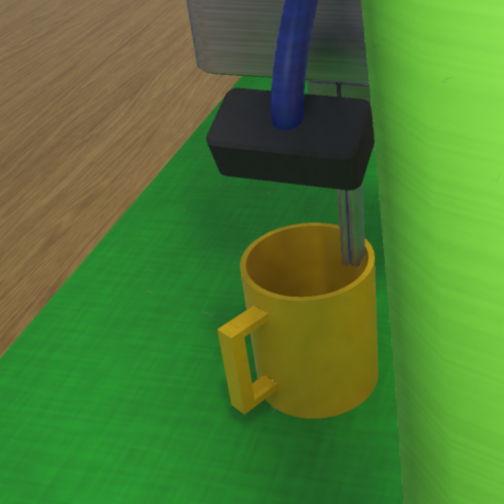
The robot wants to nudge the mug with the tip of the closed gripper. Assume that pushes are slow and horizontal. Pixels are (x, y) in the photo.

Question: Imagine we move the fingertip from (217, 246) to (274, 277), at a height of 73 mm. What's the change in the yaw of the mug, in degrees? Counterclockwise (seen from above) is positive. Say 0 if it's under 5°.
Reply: 0

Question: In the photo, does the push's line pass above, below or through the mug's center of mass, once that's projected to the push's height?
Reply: Through it
